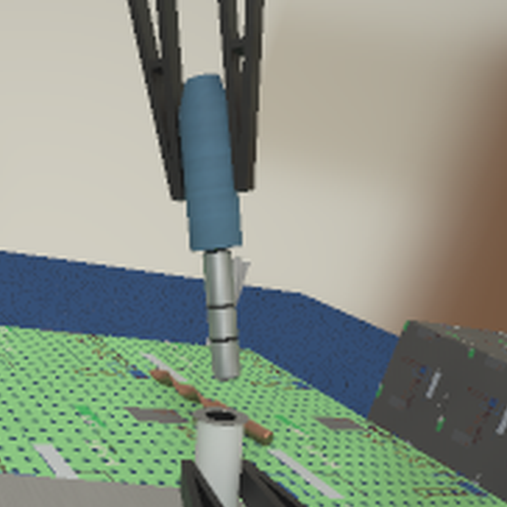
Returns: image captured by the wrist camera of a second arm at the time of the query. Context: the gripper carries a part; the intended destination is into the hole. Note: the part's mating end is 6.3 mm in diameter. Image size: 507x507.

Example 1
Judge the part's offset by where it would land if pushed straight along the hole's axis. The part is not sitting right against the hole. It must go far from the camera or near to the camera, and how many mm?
Near to the camera, by 5 mm.
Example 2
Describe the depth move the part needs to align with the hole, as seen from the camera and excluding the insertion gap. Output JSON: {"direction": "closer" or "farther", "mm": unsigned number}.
{"direction": "closer", "mm": 5}
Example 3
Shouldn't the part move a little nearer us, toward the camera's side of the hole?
Yes
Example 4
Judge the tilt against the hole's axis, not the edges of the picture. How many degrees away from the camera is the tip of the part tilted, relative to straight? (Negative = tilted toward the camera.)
-6.9°
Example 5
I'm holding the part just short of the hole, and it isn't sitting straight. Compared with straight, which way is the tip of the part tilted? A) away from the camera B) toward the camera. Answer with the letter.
B
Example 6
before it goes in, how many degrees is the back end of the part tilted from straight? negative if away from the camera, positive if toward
-6.9°
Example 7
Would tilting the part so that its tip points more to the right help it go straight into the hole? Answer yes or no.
no
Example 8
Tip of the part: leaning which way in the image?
Right
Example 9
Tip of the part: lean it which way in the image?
Left
